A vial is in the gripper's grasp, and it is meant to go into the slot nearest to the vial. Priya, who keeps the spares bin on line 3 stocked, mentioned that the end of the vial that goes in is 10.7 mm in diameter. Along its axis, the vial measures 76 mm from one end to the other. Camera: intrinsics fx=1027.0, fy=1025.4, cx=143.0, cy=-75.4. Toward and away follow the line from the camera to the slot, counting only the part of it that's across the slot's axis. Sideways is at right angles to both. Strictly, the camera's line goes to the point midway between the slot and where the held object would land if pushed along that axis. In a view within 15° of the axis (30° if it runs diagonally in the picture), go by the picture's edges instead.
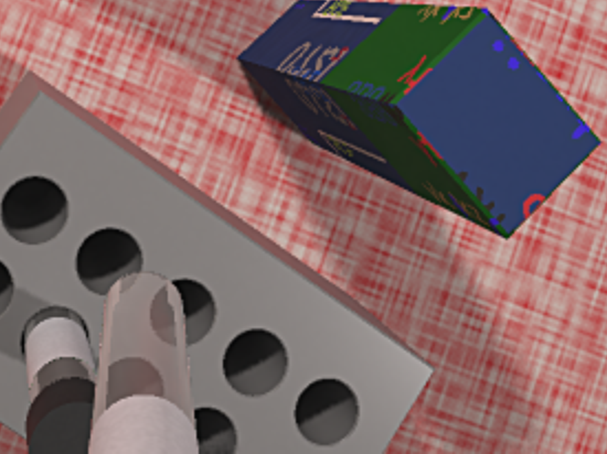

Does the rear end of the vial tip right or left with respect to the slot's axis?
Left
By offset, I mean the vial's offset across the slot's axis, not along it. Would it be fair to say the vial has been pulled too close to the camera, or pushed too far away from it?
pulled
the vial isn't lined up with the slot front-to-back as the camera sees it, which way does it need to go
back, away from the camera
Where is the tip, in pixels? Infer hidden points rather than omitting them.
(143, 308)
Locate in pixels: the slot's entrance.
(109, 262)
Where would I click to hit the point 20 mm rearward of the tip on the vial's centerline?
(143, 372)
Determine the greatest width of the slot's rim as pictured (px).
68
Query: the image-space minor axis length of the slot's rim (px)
65
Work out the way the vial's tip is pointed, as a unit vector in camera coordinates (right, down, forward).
[0.00, 0.00, 1.00]
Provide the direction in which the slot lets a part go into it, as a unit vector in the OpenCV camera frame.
[-0.15, 0.05, 0.99]
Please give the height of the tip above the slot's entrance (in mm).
43
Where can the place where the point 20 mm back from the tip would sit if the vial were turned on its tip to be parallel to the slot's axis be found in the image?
(169, 361)
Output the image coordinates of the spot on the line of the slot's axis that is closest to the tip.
(146, 347)
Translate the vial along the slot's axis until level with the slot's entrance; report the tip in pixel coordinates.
(106, 232)
